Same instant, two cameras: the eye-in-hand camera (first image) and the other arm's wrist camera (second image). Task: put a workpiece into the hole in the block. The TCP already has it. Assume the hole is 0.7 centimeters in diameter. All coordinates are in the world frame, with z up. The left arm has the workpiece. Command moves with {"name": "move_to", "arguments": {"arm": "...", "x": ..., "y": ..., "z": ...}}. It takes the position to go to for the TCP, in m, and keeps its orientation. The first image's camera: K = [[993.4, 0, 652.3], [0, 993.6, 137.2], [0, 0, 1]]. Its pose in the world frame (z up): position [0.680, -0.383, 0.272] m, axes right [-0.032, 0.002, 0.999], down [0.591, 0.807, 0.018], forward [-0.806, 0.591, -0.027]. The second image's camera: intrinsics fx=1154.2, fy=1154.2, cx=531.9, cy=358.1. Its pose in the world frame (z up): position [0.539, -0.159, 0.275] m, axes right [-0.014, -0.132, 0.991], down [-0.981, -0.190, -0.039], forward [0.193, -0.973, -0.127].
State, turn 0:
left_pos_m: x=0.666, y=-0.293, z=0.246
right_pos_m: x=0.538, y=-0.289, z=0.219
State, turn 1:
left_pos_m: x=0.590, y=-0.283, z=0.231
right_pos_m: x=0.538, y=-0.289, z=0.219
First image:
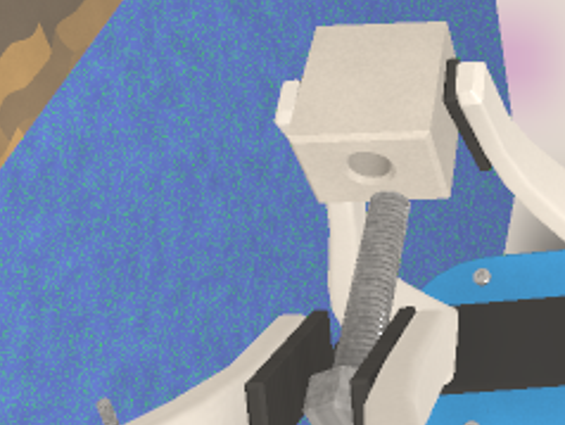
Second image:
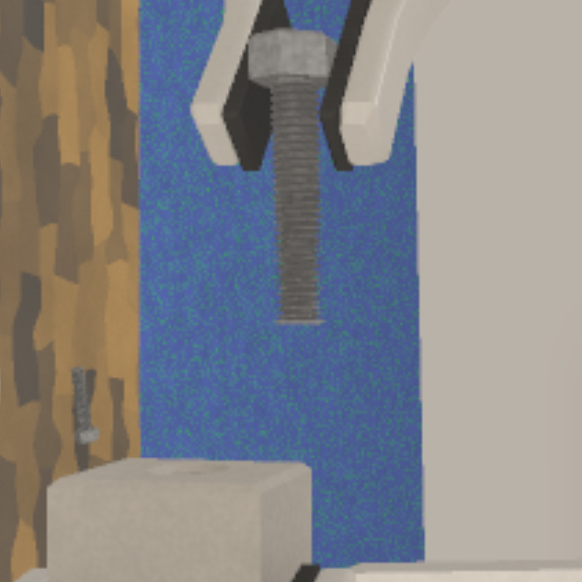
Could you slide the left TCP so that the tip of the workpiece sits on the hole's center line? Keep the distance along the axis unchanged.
{"name": "move_to", "arguments": {"arm": "left", "x": 0.588, "y": -0.271, "z": 0.223}}
